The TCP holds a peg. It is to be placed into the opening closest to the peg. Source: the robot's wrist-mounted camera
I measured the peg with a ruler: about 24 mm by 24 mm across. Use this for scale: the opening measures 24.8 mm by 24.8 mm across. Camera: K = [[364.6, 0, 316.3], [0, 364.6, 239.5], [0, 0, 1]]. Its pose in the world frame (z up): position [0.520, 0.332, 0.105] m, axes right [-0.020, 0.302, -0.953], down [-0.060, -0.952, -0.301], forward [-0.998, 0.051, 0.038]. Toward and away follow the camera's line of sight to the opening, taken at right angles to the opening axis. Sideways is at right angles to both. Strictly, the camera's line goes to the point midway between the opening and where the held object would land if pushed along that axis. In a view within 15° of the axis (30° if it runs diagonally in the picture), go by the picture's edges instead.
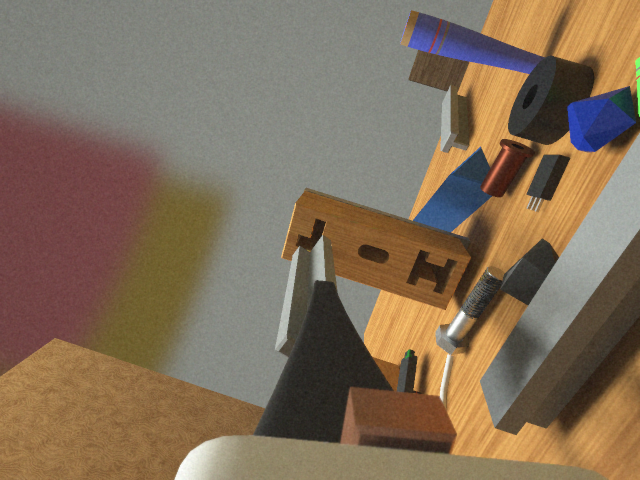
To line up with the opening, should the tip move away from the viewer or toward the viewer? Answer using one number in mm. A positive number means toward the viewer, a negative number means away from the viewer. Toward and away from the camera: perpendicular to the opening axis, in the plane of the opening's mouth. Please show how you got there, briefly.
Tip at x=316, y=250, opening at x=316, y=236
Gap along the axis ≈ 13.2 mm
Pushed straight in, it lands at x=319, y=243
Its miss has a component of 6.0 px away from the viewer
Scale that way ≈ 1.28 px/mm
Offset = 6.0 / 1.28 = 4.7 mm
Answer: +4.7
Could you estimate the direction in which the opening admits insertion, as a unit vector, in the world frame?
[-0.91, 0.42, 0.00]
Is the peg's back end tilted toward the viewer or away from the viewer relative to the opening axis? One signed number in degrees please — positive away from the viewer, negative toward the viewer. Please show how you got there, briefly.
Tip at x=316, y=250
30 mm back along its center line: x=316, y=266
If it were straight, that would be at x=309, y=268
The difference has a component of 4.6 px toward the viewer
At about 1.47 px/mm, that's 4.6 / 1.47 = 3.1 mm
Its back end leans asin(3.1 / 30) = 6° that way, so its tip points away from the viewer
Answer: -6
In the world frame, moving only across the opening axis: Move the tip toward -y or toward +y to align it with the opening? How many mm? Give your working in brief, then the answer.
Move to the right ≈ -4.3 mm, along [-0.04, -0.09, -1.00]
Move away from the viewer ≈ -4.7 mm, along [-0.42, -0.90, 0.09]
y: -4.3 × -0.09 + -4.7 × -0.9 = 4.6 mm
Answer: +y, 4.6 mm
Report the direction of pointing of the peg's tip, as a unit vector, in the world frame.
[-0.94, 0.33, 0.12]
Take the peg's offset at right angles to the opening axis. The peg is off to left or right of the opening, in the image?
Right
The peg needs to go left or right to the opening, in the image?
Left
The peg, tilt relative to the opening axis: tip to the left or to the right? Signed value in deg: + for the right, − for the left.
-7
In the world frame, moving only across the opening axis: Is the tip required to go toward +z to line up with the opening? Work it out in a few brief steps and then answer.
Move to the right ≈ -4.3 mm, along [-0.04, -0.09, -1.00]
Move away from the viewer ≈ -4.7 mm, along [-0.42, -0.90, 0.09]
z: -4.3 × -1.0 + -4.7 × 0.09 = 3.9 mm
Answer: yes
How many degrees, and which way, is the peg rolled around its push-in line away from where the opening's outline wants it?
19° clockwise.
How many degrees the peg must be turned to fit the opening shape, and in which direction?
19° counterclockwise
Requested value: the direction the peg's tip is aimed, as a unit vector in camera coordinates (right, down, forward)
[0.00, -0.29, 0.96]
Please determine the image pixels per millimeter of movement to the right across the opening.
1.4
